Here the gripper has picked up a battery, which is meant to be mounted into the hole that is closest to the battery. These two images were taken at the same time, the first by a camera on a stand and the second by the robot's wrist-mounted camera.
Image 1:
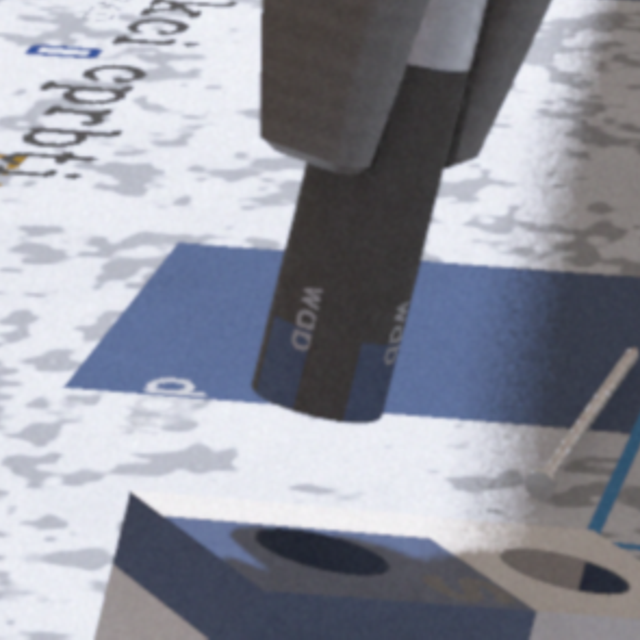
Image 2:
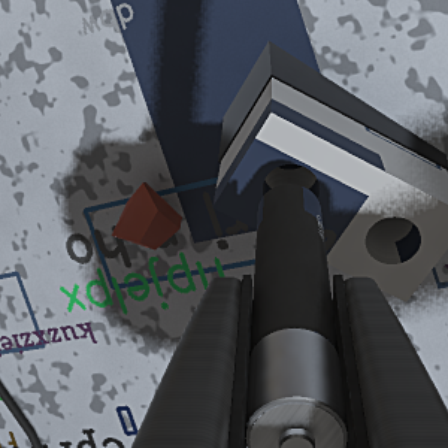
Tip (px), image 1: [316, 404]
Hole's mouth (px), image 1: [322, 551]
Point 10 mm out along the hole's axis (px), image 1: [344, 461]
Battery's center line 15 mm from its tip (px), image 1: [349, 268]
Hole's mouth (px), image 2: [291, 189]
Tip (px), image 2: [289, 210]
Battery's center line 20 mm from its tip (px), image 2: [291, 276]
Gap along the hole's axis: 14.8 mm
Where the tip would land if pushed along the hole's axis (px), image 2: [288, 173]
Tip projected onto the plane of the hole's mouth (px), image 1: [282, 538]
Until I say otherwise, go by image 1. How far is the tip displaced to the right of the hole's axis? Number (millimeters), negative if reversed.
-4.4
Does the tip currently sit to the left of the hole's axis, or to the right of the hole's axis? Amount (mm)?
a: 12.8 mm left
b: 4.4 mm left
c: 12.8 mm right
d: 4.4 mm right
b
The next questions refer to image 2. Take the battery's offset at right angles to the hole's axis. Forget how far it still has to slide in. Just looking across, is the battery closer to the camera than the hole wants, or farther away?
closer
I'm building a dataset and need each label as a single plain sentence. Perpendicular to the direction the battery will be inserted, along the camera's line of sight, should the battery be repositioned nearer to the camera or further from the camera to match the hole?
It should be repositioned further from the camera.
